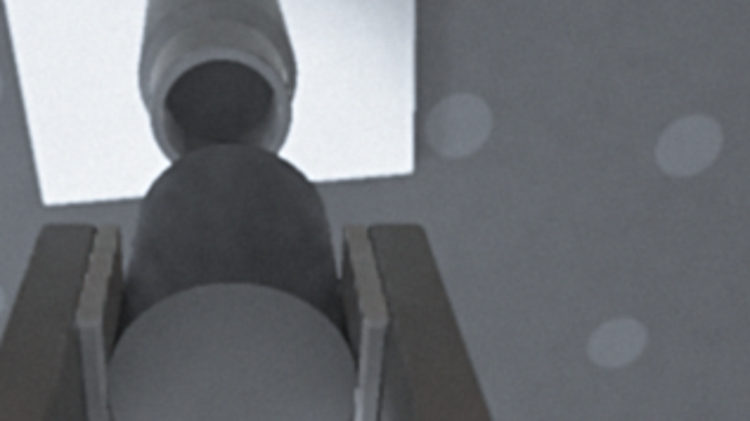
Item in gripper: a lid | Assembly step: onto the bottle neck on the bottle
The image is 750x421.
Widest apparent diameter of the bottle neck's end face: 145 px
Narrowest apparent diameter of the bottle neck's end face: 137 px
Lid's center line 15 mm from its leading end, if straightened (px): (237, 302)
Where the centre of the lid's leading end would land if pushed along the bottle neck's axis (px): (225, 159)
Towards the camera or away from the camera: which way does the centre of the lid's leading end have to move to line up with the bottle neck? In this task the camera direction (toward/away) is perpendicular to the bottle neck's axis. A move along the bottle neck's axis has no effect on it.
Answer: Towards
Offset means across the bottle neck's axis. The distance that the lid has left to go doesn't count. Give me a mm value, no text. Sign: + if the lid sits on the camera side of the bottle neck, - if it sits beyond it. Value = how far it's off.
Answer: -5.7
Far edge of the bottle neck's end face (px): (226, 183)
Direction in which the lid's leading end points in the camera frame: [0.00, -0.52, 0.85]
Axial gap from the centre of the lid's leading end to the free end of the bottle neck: 20.9 mm
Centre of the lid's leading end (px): (232, 233)
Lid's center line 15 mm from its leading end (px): (232, 302)
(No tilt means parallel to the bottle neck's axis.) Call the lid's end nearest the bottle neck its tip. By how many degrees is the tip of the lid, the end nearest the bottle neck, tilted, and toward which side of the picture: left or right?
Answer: 2° to the right
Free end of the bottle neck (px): (221, 117)
